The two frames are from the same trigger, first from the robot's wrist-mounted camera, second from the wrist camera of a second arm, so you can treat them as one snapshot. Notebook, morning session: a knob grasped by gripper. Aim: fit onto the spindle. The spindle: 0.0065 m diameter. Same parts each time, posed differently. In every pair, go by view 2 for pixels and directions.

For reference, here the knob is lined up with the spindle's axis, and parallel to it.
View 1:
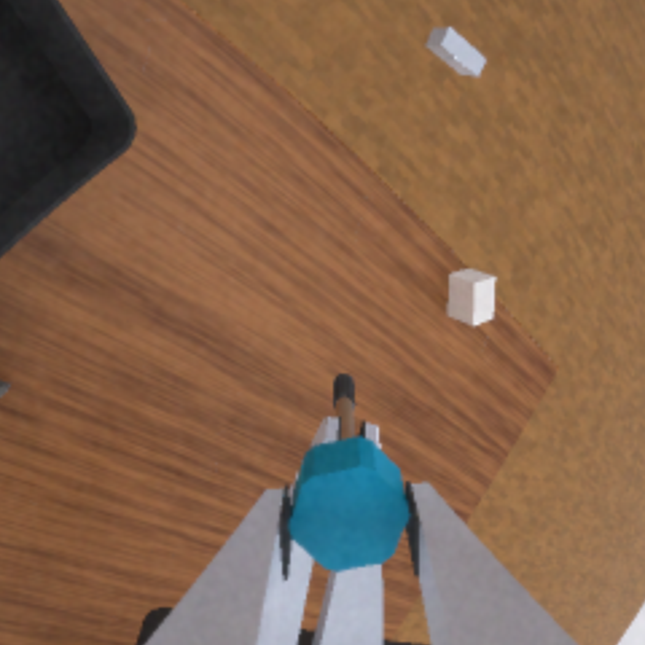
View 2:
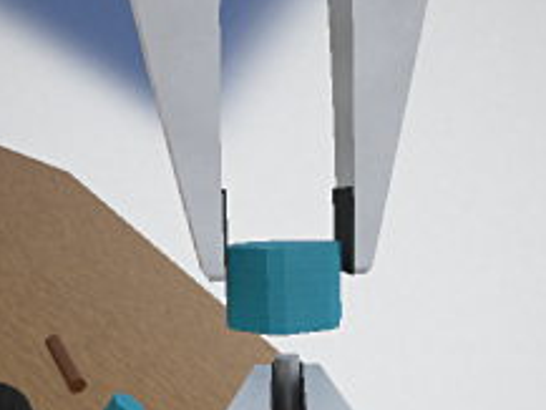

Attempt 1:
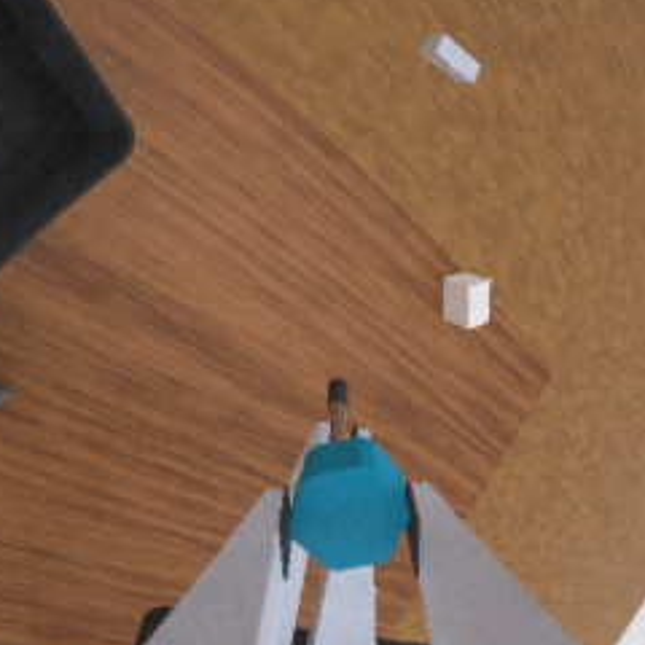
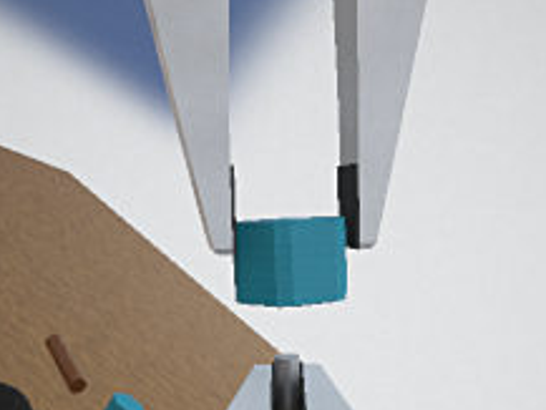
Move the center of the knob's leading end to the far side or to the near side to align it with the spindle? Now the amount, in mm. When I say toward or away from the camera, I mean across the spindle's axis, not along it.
4 mm to the near side
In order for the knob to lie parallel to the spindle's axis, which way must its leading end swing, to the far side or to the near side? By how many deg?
0 deg
